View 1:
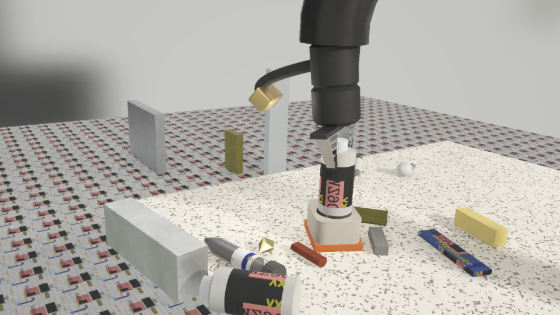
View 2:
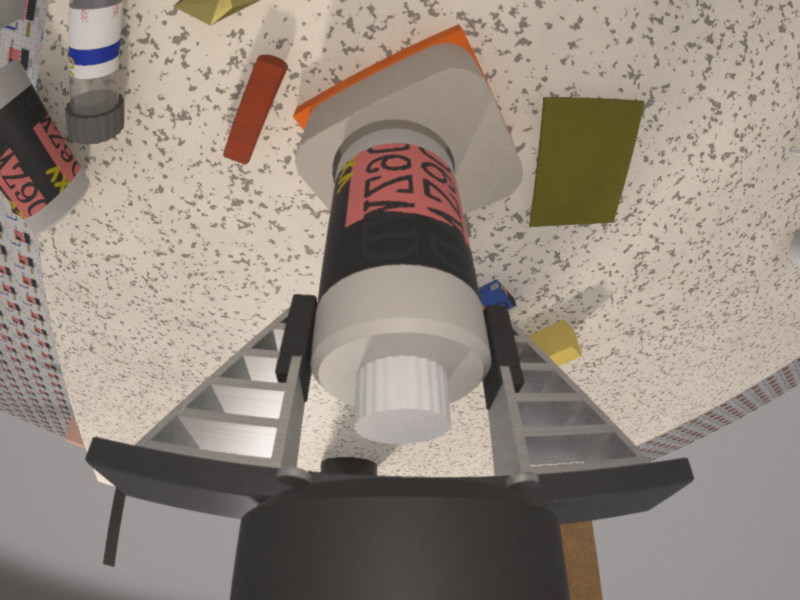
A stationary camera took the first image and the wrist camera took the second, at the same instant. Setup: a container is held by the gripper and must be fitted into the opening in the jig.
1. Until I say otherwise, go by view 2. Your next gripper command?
It's lined up and straight, so slide it straight in.

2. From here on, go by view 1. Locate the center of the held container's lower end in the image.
x=334, y=210

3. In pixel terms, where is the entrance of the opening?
x=334, y=211

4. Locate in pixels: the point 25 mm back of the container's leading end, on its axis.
x=335, y=192

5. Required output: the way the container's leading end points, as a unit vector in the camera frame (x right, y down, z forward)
[-0.03, 0.96, 0.28]

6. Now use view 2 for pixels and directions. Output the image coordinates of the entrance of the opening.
x=393, y=173

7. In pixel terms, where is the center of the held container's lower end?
x=395, y=177

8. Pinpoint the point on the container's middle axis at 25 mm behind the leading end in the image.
x=396, y=221

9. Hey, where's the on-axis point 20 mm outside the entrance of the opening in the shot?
x=394, y=208

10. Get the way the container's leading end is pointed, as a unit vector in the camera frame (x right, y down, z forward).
[-0.03, -0.77, 0.63]

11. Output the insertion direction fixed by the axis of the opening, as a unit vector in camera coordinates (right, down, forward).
[-0.02, -0.78, 0.63]

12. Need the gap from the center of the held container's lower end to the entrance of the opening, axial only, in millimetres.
1.2

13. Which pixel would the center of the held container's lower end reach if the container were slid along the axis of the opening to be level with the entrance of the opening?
x=395, y=175

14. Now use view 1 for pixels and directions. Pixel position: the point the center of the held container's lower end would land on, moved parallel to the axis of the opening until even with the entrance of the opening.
x=334, y=211

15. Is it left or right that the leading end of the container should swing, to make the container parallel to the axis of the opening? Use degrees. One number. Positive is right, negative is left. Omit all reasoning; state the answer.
0
